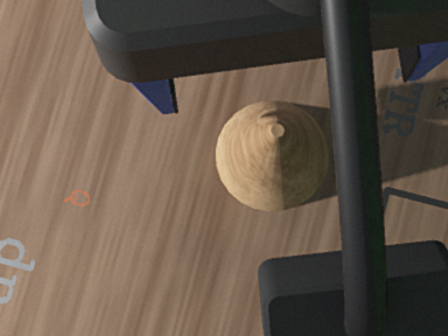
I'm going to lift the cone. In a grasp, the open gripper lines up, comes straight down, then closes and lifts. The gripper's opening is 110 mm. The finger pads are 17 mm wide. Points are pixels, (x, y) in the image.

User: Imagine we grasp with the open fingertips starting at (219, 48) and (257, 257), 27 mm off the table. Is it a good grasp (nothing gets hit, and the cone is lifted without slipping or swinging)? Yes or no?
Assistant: No
